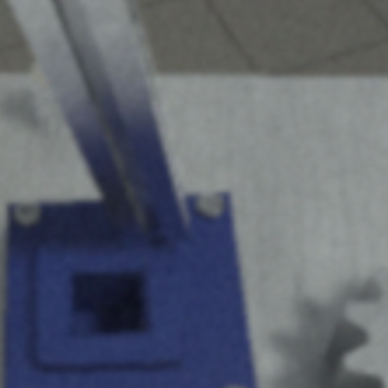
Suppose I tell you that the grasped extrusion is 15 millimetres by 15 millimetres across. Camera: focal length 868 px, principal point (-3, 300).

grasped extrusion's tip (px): (154, 216)
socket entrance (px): (106, 298)
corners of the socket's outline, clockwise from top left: (70, 270), (140, 267), (145, 328), (71, 331)
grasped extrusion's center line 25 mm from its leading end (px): (136, 166)
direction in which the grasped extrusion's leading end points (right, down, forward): [0.31, 0.33, 0.89]
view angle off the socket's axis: 31°
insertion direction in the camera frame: [0.11, 0.51, 0.86]
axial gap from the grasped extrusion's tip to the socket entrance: 3.6 mm
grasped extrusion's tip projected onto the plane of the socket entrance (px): (153, 225)
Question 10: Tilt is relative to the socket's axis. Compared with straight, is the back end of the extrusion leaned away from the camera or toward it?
Toward the camera
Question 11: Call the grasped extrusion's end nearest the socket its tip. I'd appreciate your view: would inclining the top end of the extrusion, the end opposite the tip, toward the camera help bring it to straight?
No
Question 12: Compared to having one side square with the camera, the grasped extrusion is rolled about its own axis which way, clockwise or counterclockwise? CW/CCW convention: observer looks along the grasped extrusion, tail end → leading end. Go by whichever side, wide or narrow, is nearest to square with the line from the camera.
clockwise
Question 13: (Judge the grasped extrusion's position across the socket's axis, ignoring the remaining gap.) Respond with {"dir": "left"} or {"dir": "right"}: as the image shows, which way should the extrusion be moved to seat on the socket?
{"dir": "left"}
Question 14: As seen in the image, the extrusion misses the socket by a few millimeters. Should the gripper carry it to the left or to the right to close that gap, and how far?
To the left, 10.1 mm
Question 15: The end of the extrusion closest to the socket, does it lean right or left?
It leans right.
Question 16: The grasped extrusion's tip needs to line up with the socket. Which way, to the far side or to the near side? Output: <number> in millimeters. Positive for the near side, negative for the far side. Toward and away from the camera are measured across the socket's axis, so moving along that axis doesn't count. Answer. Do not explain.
20.8
